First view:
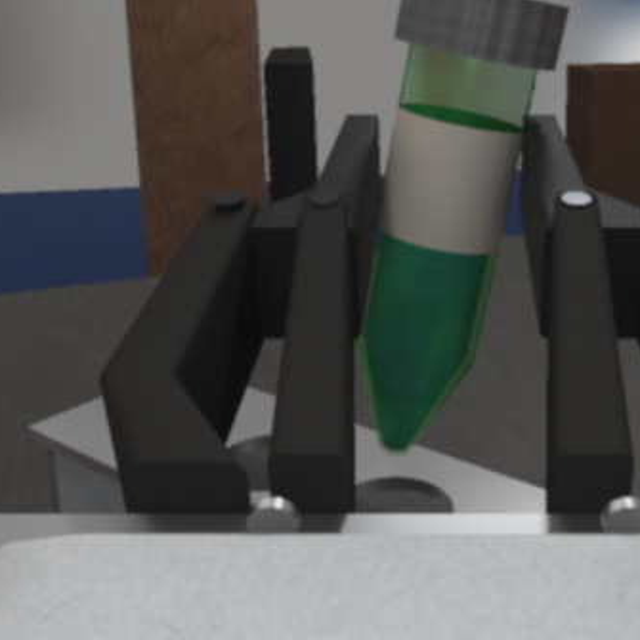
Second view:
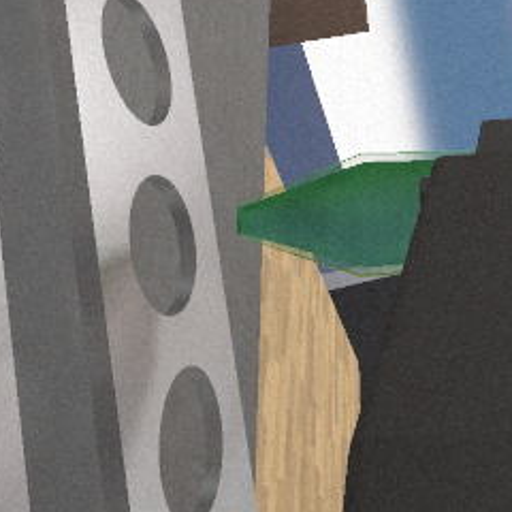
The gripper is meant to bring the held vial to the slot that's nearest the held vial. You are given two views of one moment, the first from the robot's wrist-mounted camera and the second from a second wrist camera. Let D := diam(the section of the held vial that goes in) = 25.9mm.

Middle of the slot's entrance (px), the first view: [390, 509]
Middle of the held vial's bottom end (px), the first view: [393, 447]
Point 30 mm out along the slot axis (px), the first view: [386, 377]
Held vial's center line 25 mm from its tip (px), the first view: [416, 339]
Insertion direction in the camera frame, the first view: [0.01, 0.98, 0.19]
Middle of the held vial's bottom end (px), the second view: [239, 220]
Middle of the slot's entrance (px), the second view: [166, 243]
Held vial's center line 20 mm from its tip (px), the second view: [344, 214]
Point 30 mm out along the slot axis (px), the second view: [327, 209]
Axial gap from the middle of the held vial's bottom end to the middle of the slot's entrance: 12 mm
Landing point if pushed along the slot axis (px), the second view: [173, 234]
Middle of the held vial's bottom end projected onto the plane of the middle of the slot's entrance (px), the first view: [395, 499]
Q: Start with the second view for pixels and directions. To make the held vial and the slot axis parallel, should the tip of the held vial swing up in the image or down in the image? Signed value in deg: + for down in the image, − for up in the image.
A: 10
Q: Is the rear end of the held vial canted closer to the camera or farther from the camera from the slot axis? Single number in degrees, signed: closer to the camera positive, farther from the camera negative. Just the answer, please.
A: -7
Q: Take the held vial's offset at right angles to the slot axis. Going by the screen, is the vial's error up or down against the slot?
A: The error is up on the screen.
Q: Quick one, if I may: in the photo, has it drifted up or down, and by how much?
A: Up, 2 mm
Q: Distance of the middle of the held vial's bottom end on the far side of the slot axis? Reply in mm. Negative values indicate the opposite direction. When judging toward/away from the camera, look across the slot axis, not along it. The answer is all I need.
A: 4
